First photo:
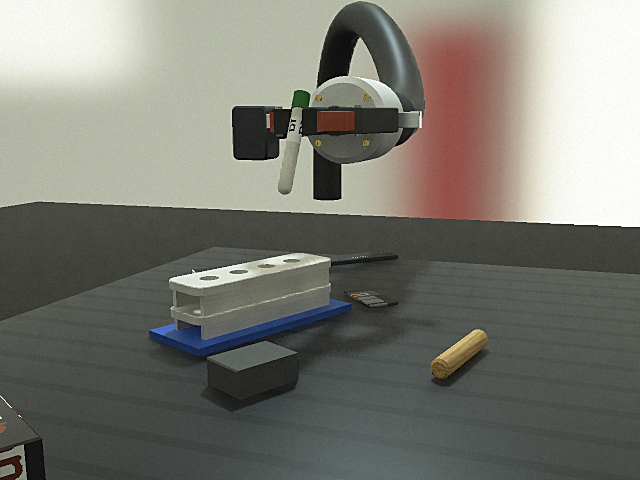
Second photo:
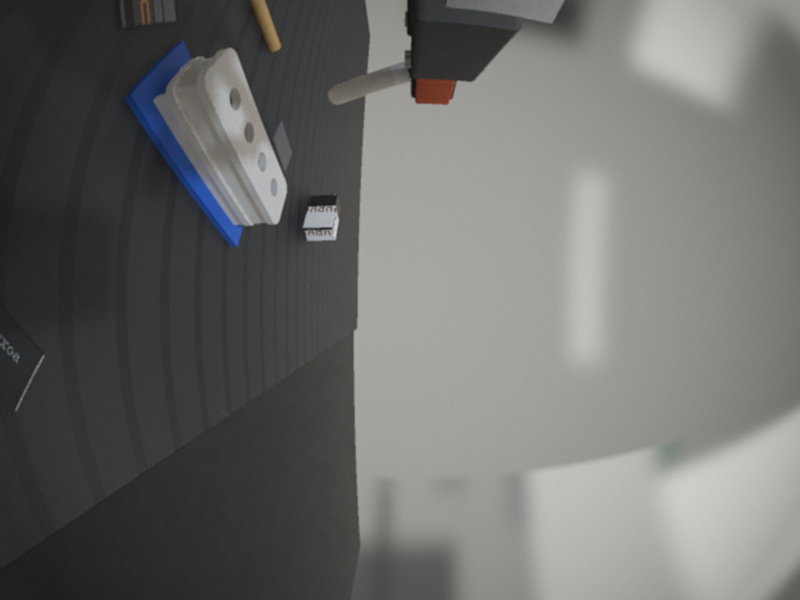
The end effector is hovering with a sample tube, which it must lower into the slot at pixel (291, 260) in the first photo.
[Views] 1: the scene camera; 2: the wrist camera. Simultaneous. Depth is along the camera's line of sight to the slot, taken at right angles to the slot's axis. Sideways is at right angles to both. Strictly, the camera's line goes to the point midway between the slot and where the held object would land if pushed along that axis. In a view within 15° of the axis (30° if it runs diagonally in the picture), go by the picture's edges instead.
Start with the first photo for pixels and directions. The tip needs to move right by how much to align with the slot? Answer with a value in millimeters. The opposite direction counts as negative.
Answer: +3.9
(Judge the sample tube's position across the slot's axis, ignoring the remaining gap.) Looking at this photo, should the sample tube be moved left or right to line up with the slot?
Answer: It should be moved right.
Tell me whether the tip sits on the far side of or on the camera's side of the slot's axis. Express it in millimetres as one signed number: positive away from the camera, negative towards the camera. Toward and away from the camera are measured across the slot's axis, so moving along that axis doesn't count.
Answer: -7.8
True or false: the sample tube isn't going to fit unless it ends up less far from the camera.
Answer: False
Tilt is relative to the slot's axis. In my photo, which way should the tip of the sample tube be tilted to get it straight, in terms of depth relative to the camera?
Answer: Away from the camera
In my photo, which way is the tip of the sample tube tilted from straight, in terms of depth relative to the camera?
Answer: Toward the camera
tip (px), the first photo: (283, 194)
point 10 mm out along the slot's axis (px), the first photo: (291, 243)
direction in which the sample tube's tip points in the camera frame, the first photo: [-0.16, 0.96, -0.24]
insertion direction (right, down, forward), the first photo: [0.01, 0.98, 0.17]
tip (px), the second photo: (330, 97)
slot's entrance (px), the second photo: (235, 99)
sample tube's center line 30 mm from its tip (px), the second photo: (396, 74)
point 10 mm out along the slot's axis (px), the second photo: (256, 94)
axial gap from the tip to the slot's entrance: 39.3 mm
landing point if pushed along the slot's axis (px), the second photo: (243, 109)
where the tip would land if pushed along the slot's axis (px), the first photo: (285, 263)
